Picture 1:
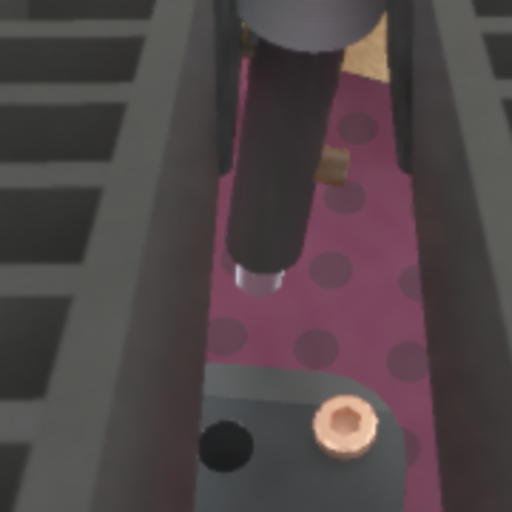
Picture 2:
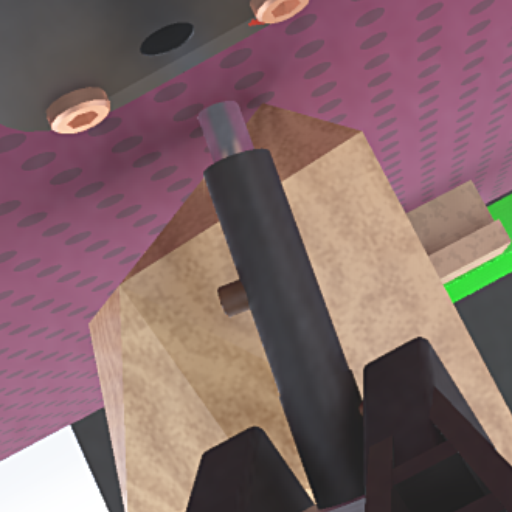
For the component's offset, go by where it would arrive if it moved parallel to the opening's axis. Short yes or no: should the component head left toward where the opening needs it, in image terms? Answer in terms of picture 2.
Yes
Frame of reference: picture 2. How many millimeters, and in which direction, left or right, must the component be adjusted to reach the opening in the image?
1.2 mm, left
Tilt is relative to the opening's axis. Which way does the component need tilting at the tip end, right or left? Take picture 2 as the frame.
Left
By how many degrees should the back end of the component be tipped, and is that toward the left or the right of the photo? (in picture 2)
7°, toward the right.
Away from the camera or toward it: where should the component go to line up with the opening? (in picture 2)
Toward it
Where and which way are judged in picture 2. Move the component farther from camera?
No
